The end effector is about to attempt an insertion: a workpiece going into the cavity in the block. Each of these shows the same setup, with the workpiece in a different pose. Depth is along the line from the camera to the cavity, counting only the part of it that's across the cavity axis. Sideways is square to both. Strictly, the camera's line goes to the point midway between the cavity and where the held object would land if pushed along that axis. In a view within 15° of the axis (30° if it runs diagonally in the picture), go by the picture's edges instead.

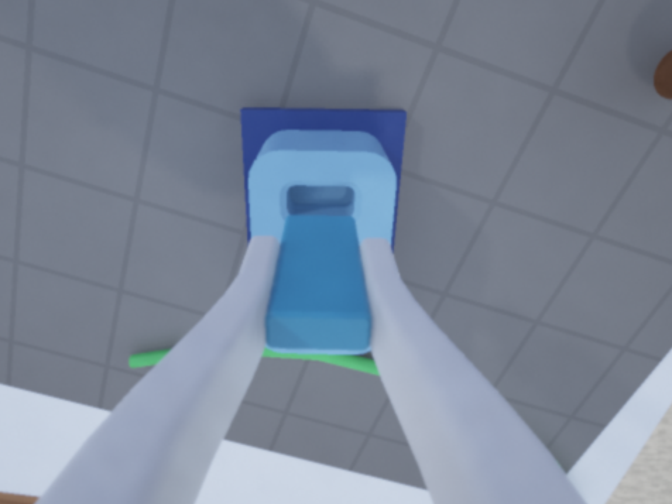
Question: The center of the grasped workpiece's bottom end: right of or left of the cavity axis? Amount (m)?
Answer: 0.0000 m
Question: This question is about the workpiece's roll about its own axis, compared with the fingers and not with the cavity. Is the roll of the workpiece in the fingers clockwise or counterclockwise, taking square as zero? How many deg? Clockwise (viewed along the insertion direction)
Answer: 0 degrees
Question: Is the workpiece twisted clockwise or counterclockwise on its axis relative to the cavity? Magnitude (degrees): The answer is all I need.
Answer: 0 degrees
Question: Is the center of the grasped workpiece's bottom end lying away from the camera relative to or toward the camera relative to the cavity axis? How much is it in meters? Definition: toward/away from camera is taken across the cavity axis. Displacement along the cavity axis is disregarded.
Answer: 0.0000 m
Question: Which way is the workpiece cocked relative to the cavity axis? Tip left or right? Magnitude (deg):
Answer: 0 degrees
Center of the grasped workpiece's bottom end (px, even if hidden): (320, 228)
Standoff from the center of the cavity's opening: 0.0183 m

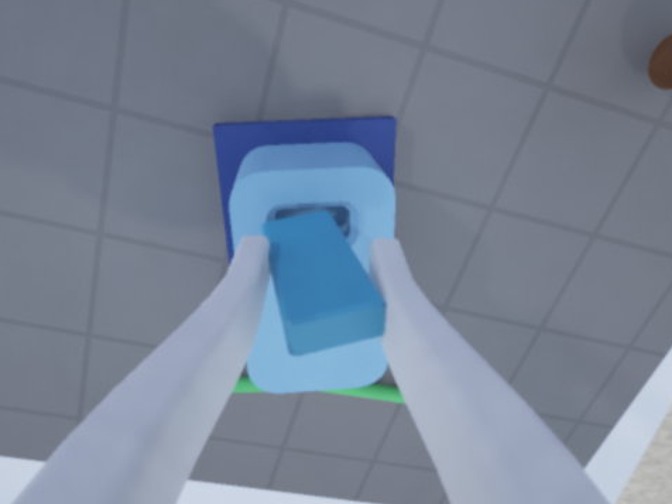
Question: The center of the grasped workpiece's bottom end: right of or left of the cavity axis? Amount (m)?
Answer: Left, 0.0043 m
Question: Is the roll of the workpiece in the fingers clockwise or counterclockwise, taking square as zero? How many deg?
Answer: Counterclockwise, 8 degrees
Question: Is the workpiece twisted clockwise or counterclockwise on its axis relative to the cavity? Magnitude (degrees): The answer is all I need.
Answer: Counterclockwise, 6 degrees
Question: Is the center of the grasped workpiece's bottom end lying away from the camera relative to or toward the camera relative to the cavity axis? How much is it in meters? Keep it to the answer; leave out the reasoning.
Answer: Toward, 0.0010 m
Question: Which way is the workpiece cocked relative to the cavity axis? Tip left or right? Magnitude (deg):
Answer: Left, 8 degrees
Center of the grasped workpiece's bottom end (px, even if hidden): (297, 228)
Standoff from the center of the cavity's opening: 0.0018 m

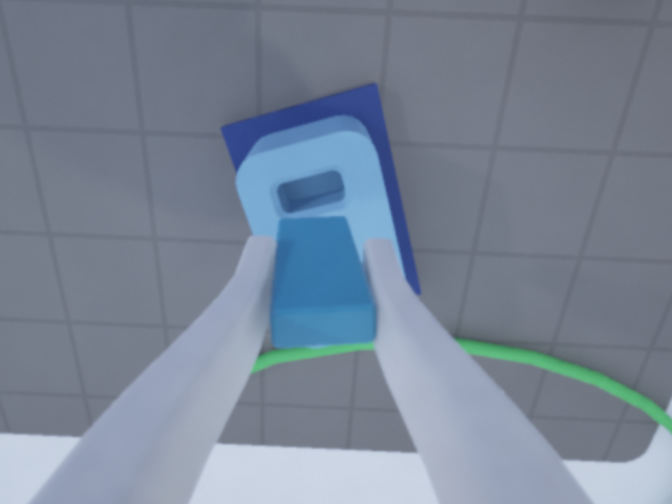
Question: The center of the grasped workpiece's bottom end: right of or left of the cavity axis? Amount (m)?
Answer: Right, 0.0013 m
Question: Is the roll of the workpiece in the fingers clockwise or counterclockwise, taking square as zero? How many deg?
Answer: Counterclockwise, 3 degrees
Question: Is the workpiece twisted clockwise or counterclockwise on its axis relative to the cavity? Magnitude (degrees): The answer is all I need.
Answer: Clockwise, 14 degrees
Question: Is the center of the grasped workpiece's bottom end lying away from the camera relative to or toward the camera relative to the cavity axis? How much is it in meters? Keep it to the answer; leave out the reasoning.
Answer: Away, 0.0028 m
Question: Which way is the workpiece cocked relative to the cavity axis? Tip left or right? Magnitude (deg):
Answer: Left, 4 degrees
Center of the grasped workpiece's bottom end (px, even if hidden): (312, 230)
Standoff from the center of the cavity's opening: 0.0214 m

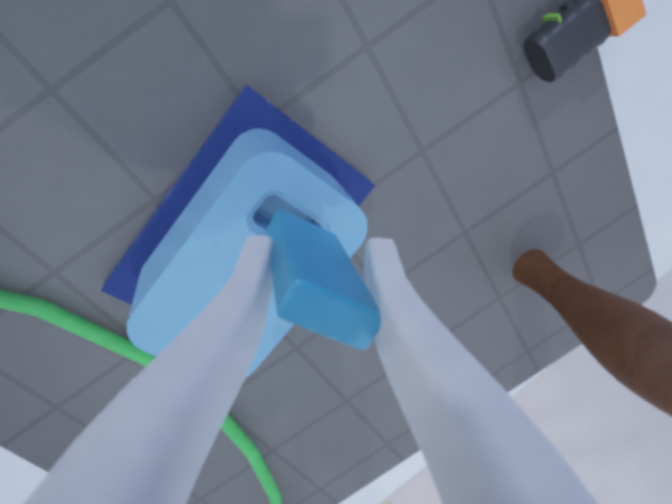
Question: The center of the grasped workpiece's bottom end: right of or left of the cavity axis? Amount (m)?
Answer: Right, 0.0023 m
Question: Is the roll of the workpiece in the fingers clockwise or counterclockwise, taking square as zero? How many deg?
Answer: Clockwise, 27 degrees
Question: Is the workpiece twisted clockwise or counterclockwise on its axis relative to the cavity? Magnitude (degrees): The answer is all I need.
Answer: Counterclockwise, 10 degrees
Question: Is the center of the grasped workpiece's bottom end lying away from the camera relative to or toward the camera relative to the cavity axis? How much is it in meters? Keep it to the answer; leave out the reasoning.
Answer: Toward, 0.0015 m
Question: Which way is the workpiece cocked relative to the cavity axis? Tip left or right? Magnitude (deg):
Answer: Right, 2 degrees
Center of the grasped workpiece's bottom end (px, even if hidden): (302, 234)
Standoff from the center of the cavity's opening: 0.0101 m

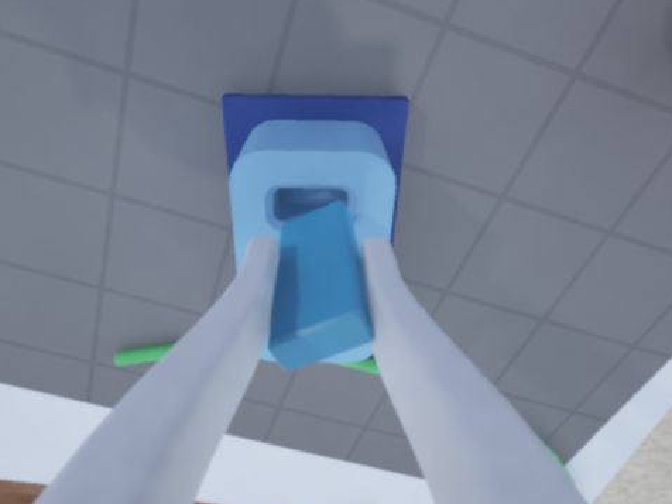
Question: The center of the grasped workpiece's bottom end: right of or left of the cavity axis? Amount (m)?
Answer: Right, 0.0017 m
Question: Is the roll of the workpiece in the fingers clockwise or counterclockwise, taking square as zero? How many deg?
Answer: Counterclockwise, 26 degrees
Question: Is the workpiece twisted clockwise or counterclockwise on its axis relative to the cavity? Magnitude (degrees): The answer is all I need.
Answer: Counterclockwise, 26 degrees
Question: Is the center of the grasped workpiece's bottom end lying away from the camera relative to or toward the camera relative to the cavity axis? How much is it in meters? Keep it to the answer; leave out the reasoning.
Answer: Away, 0.0019 m
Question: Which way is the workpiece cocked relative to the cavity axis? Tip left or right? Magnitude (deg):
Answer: Left, 2 degrees
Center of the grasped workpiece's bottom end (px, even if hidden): (316, 223)
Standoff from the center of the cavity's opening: 0.0047 m

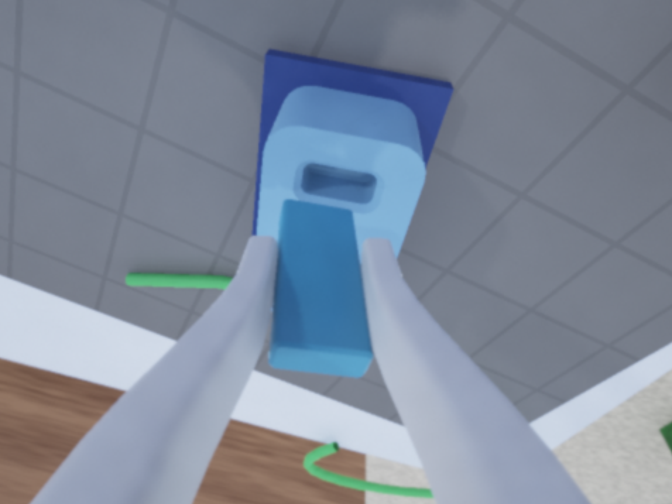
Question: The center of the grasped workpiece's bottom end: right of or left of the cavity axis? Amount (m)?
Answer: Left, 0.0048 m
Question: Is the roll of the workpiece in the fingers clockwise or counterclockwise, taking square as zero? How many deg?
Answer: Clockwise, 12 degrees
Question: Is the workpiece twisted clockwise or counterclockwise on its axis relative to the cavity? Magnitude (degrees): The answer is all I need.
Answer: Clockwise, 5 degrees
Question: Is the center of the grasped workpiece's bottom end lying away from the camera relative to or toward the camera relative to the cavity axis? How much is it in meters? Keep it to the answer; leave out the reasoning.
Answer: Away, 0.0019 m
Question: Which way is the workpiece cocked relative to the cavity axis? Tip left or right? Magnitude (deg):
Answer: Left, 7 degrees
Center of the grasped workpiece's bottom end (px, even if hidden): (316, 214)
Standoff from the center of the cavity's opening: 0.0116 m

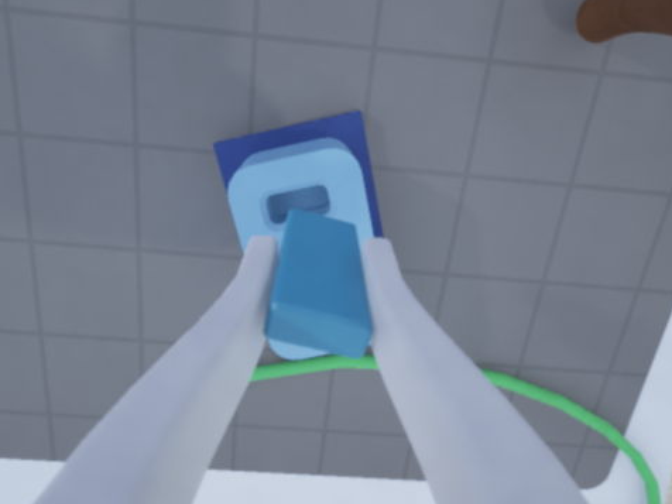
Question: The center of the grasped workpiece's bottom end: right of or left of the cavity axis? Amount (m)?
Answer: Right, 0.0063 m
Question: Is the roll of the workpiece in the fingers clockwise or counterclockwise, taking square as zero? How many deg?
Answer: Clockwise, 14 degrees
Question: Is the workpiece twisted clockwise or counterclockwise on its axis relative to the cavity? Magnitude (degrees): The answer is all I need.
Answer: Clockwise, 27 degrees
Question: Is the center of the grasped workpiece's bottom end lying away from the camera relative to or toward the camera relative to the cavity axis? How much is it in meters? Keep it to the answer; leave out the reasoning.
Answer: Toward, 0.0014 m
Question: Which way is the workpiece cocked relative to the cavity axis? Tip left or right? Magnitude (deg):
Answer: Right, 3 degrees
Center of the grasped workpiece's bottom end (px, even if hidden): (320, 228)
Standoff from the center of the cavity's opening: 0.0283 m

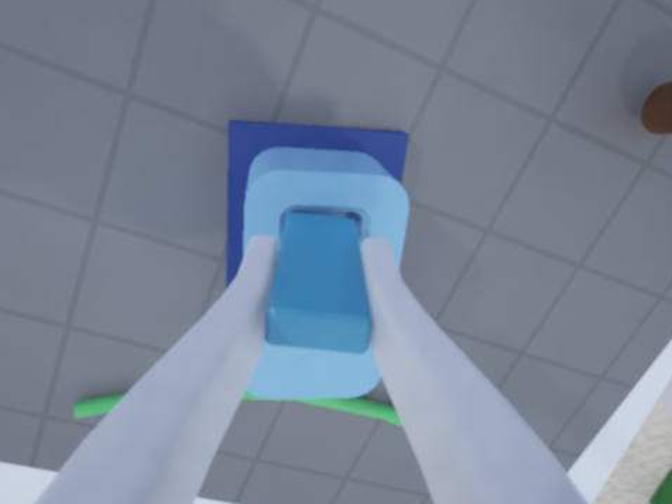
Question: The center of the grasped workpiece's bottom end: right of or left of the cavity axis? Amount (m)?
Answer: Left, 0.0010 m
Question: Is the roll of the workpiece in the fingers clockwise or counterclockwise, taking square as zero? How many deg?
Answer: Clockwise, 6 degrees
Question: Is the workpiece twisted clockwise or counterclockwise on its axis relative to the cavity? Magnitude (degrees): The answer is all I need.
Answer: Clockwise, 2 degrees
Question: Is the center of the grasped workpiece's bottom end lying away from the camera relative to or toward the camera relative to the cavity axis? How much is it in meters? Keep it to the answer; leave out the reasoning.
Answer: Toward, 0.0019 m
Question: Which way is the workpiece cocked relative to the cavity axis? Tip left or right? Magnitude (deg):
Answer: Right, 7 degrees
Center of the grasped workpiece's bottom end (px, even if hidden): (320, 228)
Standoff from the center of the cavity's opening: 0.0013 m
